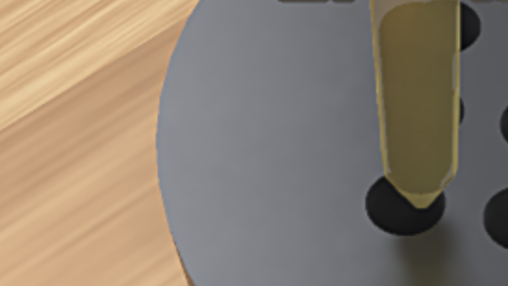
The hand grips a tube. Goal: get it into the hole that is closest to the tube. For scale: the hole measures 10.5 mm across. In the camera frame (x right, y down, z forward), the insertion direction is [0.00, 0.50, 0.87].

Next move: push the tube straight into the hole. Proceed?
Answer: No. Tilt the tube's top 2.1 degrees away from the camera, pivoting on its leading end. Shift the tube 2.1 mm left. Then push it straight in.
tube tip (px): (421,200)
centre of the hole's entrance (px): (405,202)
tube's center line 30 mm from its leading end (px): (416,47)
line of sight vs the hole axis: 35.6 degrees
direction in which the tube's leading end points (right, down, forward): [0.00, 0.47, 0.88]
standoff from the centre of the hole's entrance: 0.2 mm
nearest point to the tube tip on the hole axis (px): (405,201)
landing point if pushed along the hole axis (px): (421,201)
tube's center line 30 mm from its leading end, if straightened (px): (416,39)
